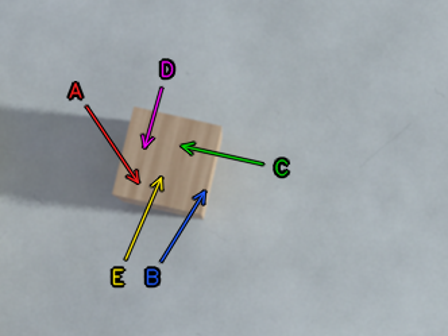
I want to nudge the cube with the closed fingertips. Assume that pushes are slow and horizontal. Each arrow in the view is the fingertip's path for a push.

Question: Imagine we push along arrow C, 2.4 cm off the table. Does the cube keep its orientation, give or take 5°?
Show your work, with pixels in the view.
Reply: The push goes from (262, 164) to (182, 146).
In the view, it goes mostly left.
The center of mass is at (170, 165).
The push's line passes above the center of mass.
Pushing left, above the center of mass, turns it counterclockwise.
Answer: No
